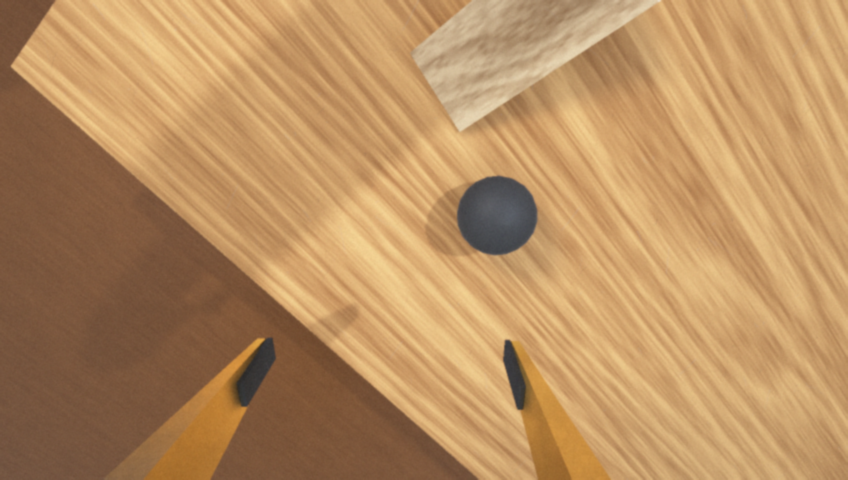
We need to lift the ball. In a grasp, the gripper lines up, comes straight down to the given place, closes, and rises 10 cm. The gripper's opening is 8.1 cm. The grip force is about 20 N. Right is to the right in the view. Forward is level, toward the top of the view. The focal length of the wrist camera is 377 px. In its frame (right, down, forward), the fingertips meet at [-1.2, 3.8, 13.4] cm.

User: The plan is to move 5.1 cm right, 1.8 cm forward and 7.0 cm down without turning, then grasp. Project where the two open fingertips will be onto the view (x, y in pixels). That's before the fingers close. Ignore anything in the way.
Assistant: [421, 234] and [580, 235]

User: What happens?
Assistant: The fingers miss it, and close on air.

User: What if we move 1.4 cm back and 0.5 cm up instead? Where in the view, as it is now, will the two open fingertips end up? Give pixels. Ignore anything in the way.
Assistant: [274, 390] and [503, 392]

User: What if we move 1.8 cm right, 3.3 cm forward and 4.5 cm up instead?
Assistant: [255, 348] and [638, 351]

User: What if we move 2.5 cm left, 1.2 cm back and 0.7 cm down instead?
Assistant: [220, 361] and [431, 363]

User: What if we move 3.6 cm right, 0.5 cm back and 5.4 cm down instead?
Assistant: [390, 289] and [554, 291]
